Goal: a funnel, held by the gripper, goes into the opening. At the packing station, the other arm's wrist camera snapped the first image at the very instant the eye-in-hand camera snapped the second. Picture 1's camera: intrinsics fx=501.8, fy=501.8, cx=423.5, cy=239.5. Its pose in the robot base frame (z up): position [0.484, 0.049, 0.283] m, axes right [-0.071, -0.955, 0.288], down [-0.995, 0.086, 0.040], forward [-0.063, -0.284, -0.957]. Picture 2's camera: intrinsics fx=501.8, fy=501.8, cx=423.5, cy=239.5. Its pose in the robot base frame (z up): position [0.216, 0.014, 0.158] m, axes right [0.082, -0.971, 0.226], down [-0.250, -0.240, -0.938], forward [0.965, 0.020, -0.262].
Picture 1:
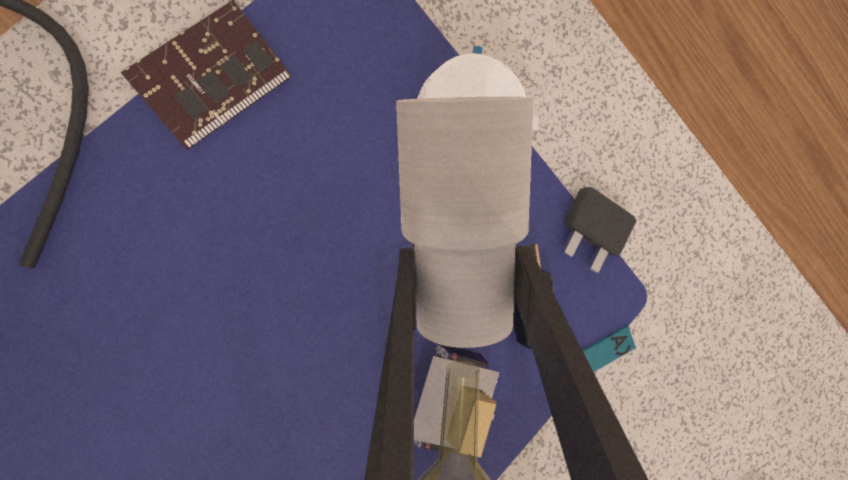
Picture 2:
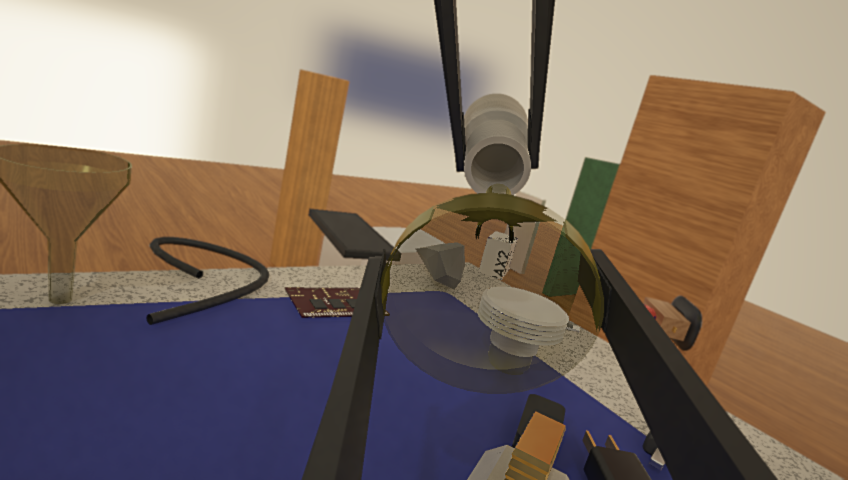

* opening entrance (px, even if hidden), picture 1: (464, 323)

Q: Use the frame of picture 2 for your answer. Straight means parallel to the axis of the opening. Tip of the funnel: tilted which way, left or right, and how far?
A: 3.1° to the right

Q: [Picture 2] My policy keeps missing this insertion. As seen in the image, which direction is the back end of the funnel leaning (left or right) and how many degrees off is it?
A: Left, 3.1 degrees
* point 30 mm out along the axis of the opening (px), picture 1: (464, 404)
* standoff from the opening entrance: 19 mm
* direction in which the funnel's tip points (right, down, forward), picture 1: [0.03, -0.96, -0.27]
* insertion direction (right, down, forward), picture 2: [0.11, -0.48, 0.87]
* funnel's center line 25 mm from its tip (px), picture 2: (495, 220)
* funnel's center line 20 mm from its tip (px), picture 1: (460, 420)
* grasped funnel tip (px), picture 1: (463, 368)
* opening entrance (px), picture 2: (497, 168)
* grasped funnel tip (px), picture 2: (498, 195)
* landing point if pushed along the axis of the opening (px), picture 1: (462, 316)
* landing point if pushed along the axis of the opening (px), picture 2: (497, 178)

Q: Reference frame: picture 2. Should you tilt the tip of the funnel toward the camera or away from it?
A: toward

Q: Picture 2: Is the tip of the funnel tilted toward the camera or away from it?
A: away

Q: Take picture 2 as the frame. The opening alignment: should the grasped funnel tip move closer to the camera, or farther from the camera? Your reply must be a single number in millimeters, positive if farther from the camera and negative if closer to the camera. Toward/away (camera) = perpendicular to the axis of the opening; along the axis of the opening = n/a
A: -5

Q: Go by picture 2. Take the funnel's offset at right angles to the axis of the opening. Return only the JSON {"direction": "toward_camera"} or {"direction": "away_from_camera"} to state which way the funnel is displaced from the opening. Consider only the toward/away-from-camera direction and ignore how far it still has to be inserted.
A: {"direction": "away_from_camera"}
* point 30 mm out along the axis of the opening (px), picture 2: (498, 195)
